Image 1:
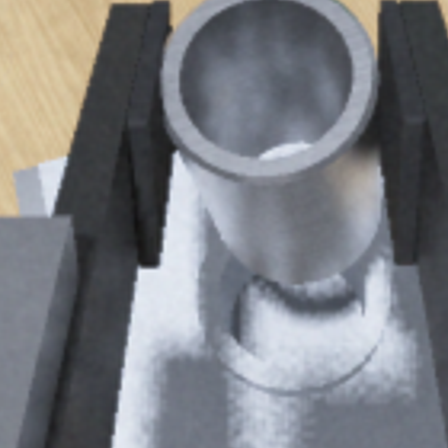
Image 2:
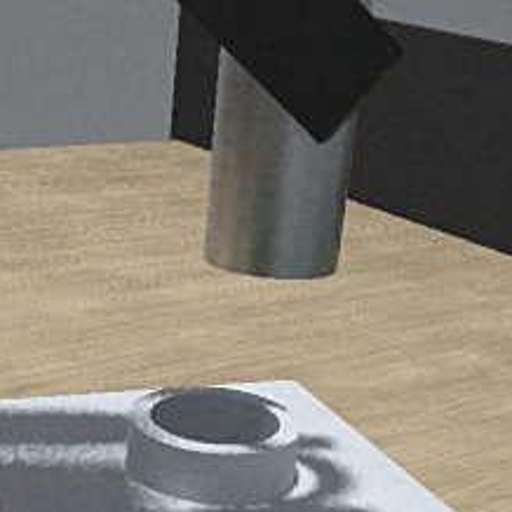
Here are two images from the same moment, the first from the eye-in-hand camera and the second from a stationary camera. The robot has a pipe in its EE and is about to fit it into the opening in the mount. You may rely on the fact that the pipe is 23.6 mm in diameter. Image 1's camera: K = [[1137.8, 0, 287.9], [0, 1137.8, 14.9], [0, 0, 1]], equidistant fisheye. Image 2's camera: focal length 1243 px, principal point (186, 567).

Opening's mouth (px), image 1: (292, 293)
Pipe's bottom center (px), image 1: (298, 203)
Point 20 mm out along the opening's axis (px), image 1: (288, 265)
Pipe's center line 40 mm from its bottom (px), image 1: (271, 98)
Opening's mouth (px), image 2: (215, 418)
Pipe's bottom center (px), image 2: (270, 262)
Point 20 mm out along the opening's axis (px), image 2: (225, 314)
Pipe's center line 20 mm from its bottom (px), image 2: (282, 143)
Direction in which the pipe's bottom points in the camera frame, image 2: [-0.08, 0.89, 0.45]
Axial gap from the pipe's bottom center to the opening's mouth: 30.3 mm
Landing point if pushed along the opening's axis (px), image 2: (251, 422)
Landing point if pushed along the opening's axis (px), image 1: (302, 255)

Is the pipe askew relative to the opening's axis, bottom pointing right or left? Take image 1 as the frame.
Right

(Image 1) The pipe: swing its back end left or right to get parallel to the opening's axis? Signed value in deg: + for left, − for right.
-3

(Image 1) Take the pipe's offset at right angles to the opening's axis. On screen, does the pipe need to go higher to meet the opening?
No

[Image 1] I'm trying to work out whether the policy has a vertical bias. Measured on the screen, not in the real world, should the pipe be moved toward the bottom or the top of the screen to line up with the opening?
Bottom
